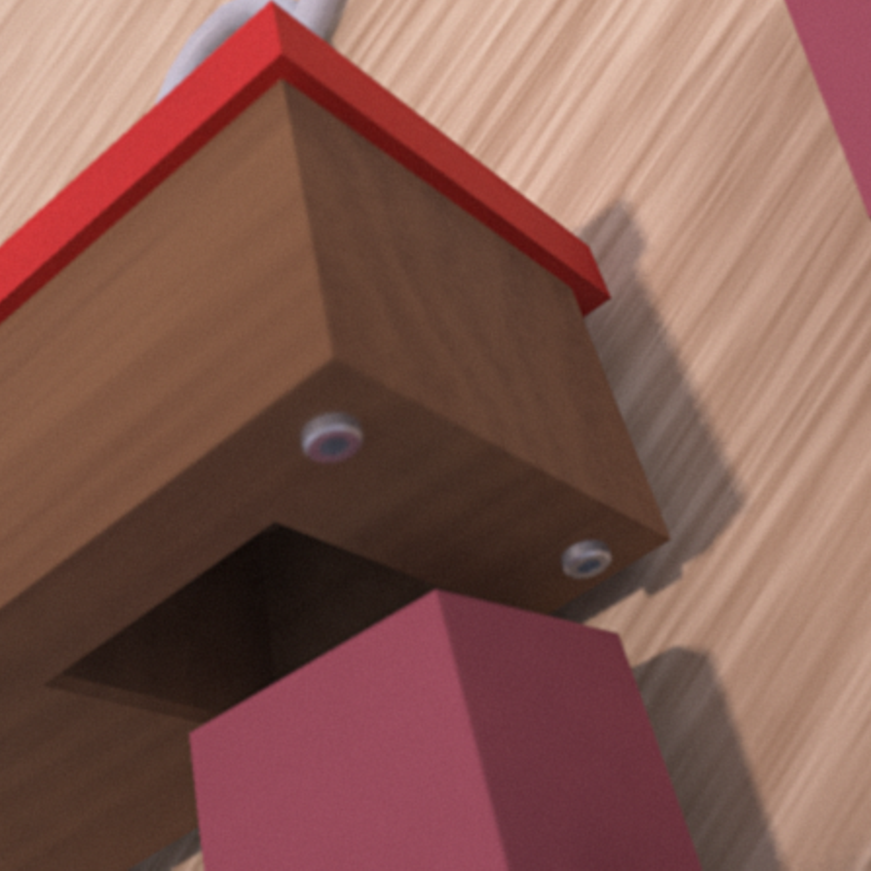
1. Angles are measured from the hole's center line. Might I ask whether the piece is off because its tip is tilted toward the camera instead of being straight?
Yes
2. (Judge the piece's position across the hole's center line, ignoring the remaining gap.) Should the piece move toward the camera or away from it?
away
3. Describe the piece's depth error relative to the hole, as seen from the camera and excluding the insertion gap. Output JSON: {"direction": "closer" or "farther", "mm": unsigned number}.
{"direction": "closer", "mm": 3.4}
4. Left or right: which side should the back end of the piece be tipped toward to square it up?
Left
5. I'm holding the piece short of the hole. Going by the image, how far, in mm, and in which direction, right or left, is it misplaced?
10.2 mm, right
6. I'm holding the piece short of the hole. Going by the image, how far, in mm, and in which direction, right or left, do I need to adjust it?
10.2 mm, left
